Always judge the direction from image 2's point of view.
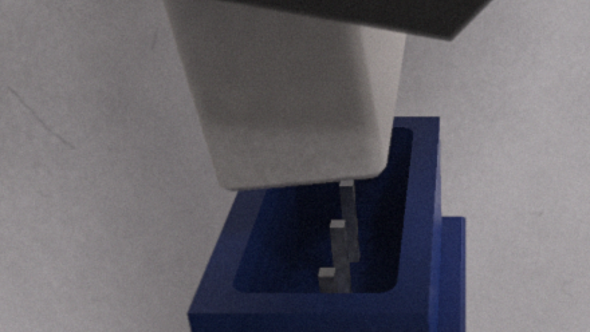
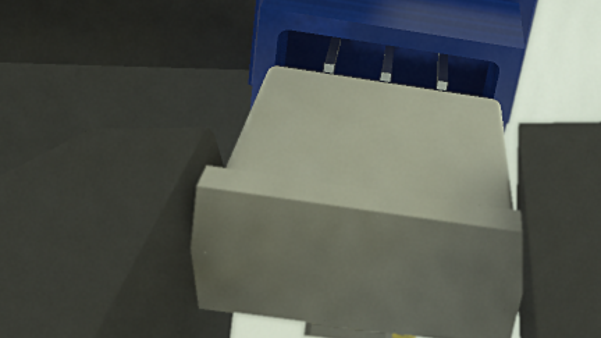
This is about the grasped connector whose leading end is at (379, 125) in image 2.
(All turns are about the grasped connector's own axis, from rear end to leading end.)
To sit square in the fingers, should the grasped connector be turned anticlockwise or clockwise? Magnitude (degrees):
11 deg anticlockwise
